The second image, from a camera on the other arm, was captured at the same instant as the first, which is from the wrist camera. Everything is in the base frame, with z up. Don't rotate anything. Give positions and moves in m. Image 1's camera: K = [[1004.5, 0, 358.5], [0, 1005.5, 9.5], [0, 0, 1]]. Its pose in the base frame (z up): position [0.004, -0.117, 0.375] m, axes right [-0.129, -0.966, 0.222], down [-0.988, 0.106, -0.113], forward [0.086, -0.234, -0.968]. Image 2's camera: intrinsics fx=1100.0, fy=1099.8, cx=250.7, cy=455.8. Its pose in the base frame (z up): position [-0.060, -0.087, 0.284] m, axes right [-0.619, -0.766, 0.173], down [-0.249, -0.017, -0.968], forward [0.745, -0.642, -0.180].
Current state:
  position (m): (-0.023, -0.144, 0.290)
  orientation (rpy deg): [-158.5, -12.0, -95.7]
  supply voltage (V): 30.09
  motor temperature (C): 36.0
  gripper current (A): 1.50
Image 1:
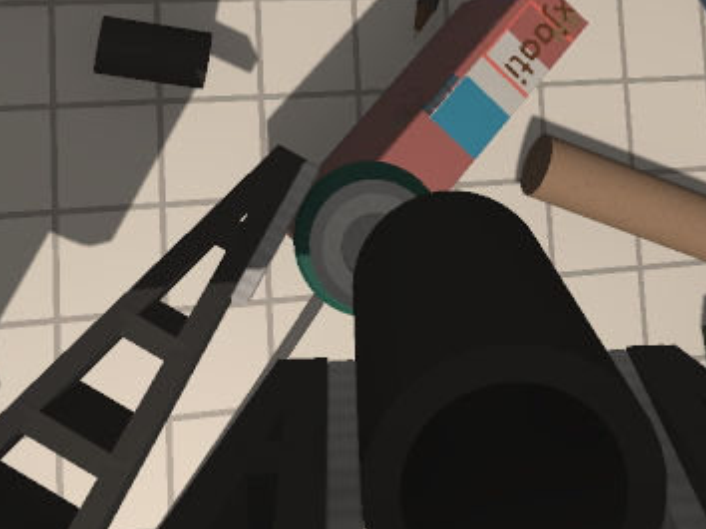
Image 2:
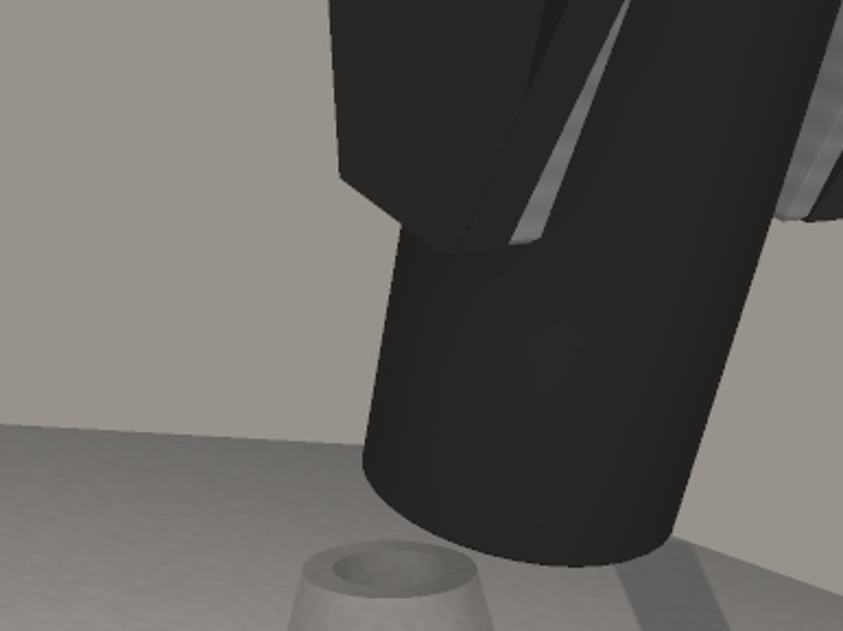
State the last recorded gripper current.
1.50 A
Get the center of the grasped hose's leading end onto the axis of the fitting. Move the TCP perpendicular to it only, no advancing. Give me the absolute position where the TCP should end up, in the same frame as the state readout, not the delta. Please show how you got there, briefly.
Now at (-0.023, -0.144, 0.290)
Move by (0.005, 0.007, -0.002)
x: -0.023 + 0.005 = -0.018
y: -0.144 + 0.007 = -0.137
z: 0.290 - 0.002 = 0.288
Final answer: (-0.018, -0.137, 0.288)
